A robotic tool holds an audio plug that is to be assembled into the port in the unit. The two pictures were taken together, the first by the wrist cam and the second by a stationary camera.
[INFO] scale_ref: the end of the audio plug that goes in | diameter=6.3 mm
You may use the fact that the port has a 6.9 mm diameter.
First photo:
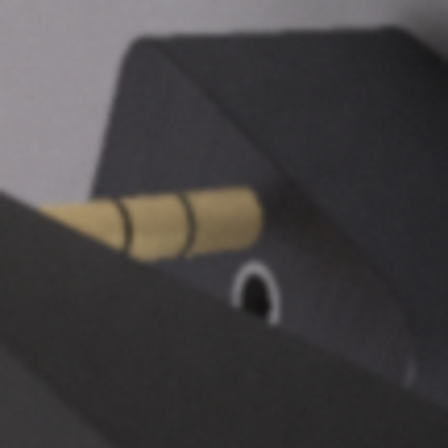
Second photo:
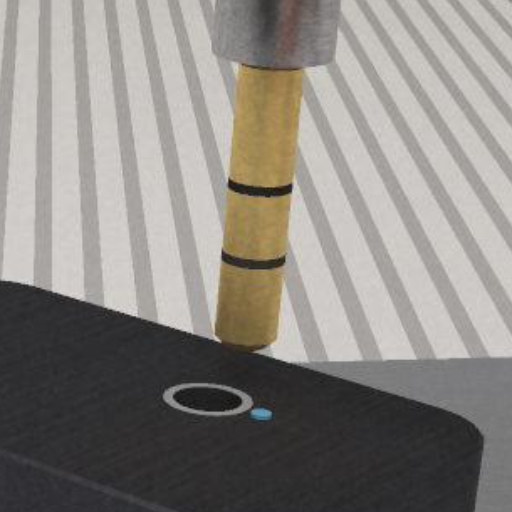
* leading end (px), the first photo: (250, 216)
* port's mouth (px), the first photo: (255, 302)
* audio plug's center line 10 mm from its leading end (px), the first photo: (172, 225)
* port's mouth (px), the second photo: (207, 399)
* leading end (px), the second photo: (244, 343)
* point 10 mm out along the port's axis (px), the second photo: (216, 303)
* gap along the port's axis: 0.27 cm
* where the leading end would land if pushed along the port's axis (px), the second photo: (242, 368)
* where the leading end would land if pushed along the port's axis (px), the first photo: (270, 214)
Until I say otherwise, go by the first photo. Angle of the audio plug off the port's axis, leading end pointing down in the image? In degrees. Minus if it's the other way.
0.0
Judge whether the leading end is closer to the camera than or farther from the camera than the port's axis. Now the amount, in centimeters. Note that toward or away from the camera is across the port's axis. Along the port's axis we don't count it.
0.44 cm closer
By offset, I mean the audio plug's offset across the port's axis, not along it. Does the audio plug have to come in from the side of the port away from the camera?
No
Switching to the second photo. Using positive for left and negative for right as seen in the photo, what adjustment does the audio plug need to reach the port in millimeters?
+3.1 mm
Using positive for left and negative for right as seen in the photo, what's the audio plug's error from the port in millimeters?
-3.1 mm
